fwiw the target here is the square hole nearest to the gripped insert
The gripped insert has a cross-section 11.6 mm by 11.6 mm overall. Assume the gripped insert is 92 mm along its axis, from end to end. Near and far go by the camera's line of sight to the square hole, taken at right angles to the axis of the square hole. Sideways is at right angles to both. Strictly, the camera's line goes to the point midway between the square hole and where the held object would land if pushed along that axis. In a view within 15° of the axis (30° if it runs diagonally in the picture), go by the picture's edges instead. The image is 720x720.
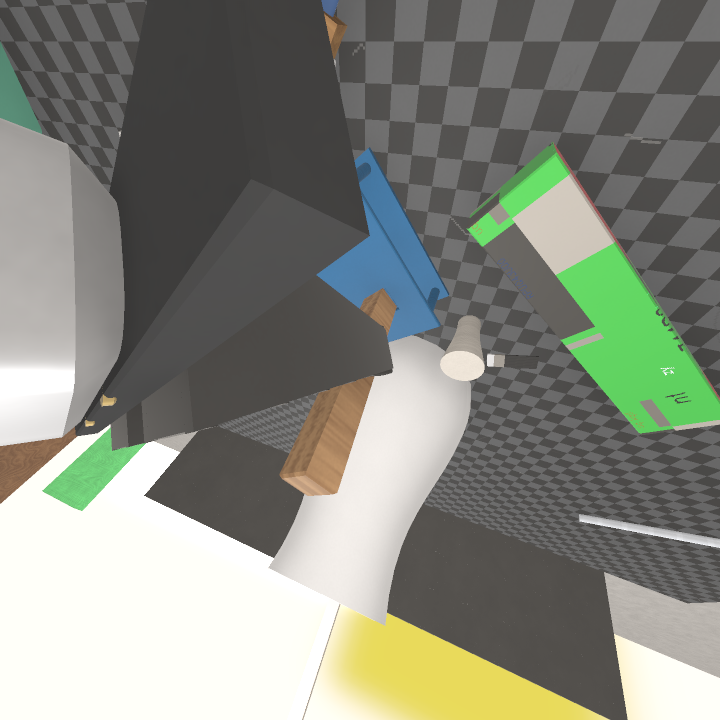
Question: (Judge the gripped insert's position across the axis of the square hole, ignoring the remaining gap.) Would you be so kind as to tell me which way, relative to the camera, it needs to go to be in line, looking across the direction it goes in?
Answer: Away from the camera
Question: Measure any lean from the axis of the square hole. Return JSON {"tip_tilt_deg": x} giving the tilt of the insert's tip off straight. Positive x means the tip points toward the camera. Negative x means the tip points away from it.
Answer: {"tip_tilt_deg": -5}
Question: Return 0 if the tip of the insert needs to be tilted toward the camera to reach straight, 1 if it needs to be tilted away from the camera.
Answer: 0
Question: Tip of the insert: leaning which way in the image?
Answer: Left
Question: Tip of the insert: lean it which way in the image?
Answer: Right
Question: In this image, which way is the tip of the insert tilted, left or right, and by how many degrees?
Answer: Left, 4 degrees
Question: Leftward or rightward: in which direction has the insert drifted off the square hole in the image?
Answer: Leftward
